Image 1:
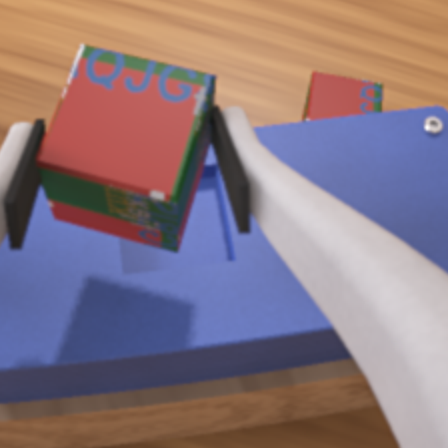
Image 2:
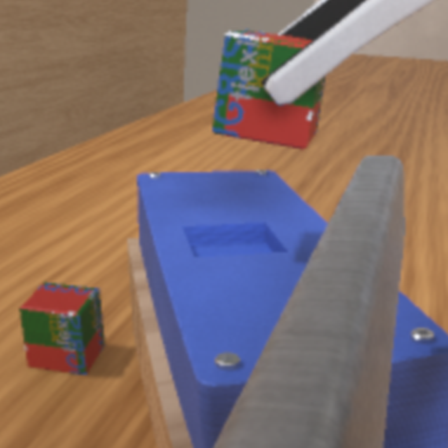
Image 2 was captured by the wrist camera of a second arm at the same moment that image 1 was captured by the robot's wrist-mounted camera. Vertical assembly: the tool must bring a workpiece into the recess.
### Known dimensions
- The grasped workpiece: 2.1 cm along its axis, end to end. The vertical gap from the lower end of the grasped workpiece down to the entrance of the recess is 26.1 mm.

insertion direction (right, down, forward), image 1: [0.05, 0.54, 0.84]
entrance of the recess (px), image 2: (232, 238)
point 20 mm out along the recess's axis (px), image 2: (232, 154)
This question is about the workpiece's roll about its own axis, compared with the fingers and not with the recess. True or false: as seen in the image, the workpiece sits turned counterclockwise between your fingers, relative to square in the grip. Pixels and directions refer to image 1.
False
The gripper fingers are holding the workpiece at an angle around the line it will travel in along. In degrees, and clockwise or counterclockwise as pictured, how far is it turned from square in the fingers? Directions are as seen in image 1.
20 degrees, clockwise
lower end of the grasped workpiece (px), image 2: (266, 134)
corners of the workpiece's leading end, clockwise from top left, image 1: (97, 116), (207, 144), (175, 250), (60, 218)
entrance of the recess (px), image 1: (172, 217)
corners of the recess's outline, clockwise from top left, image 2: (181, 226), (265, 222), (288, 251), (194, 257)
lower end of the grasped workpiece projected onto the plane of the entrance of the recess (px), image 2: (265, 247)
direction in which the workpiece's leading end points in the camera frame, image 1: [0.07, 0.45, 0.89]
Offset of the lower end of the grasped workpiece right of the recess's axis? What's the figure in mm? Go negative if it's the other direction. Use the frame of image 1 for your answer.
-6.3
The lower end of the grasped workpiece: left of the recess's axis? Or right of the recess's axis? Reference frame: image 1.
left
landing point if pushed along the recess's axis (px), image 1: (139, 250)
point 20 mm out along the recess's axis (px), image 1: (172, 162)
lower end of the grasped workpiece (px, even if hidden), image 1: (134, 180)
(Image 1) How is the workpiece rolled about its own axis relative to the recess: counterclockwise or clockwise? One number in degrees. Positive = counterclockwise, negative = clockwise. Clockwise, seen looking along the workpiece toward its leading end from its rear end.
-24
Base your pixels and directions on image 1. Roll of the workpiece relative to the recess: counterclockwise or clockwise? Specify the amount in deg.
24° clockwise
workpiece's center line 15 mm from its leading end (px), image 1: (129, 137)
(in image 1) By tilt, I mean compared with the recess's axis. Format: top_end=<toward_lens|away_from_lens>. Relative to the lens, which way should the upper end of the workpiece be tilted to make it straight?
top_end=away_from_lens
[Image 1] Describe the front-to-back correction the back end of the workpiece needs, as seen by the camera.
Leaning away from the camera
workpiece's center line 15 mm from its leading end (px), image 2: (276, 66)
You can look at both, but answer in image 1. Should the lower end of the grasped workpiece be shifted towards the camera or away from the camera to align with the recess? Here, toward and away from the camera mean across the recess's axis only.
away
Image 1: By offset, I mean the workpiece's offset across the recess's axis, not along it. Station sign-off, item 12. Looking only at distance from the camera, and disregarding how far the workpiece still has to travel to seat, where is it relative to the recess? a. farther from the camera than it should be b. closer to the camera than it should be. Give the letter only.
b
